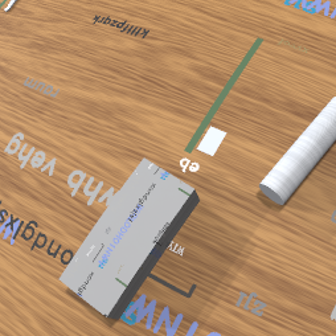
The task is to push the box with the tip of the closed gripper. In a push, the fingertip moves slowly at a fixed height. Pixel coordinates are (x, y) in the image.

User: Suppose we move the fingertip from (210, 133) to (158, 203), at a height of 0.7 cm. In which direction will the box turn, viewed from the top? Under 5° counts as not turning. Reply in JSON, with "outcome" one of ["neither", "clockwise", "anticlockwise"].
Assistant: {"outcome": "neither"}

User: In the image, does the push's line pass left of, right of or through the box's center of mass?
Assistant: Through it

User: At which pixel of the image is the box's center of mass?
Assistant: (129, 238)
